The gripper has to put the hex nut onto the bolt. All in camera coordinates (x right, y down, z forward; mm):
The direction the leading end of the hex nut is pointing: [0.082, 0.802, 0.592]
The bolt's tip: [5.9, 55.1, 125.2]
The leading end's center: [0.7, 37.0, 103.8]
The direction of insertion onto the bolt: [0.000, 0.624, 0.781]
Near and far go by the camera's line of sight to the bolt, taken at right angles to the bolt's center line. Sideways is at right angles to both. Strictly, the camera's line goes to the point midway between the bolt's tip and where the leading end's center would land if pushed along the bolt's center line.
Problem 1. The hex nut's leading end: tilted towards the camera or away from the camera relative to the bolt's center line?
towards

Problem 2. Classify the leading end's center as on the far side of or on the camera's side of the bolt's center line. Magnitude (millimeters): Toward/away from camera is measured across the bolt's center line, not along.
far side, 0.3 mm

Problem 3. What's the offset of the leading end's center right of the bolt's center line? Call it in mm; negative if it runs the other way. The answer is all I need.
-5.3

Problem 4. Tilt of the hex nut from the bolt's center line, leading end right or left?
right
